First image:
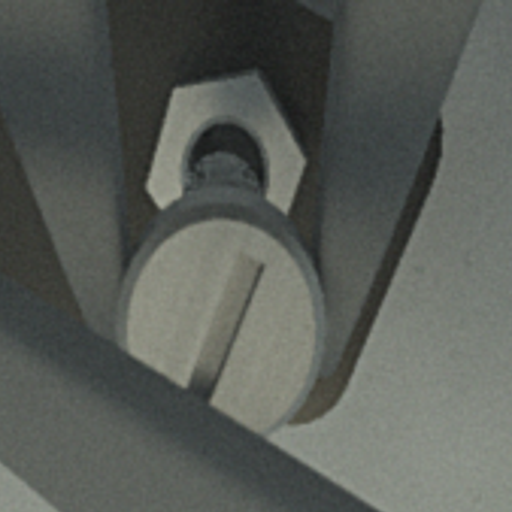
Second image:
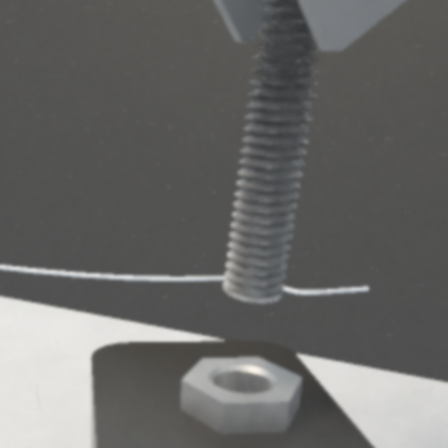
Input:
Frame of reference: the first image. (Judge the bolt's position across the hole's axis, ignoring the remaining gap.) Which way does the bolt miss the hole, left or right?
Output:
right
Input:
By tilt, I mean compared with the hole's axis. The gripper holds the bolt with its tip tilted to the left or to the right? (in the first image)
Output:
The tip is tilted to the left.
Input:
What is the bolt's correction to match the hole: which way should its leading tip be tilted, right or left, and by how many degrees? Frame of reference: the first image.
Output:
Right, 5 degrees
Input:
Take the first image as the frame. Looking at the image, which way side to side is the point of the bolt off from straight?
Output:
Left
